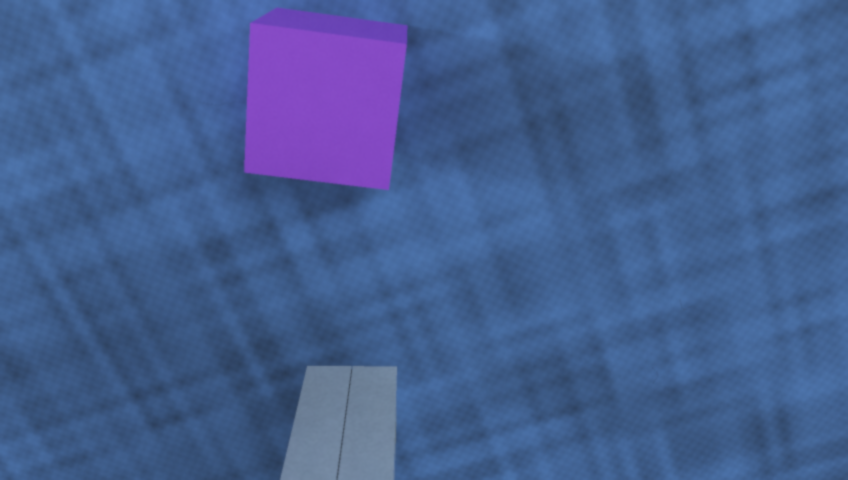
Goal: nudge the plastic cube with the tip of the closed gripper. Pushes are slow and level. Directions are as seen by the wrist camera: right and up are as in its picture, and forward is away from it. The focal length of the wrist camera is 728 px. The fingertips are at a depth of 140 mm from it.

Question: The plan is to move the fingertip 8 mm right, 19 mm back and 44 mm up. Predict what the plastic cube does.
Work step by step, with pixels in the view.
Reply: The push goes from (353, 385) to (391, 143).
In the view, it goes mostly up.
The center of mass is at (330, 94). Projected to the push's height, it's at (328, 98).
The push's line passes right of the center of mass.
Pushing up, right of the center of mass, turns it counterclockwise.
Answer: It slides, and turns counterclockwise by about 15° (seen from above).

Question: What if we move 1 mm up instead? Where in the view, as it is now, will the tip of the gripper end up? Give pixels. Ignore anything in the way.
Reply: (353, 381)

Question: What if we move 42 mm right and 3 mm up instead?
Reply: (569, 369)

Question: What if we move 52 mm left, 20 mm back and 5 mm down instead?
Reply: (30, 438)

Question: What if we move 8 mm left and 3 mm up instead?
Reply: (309, 369)
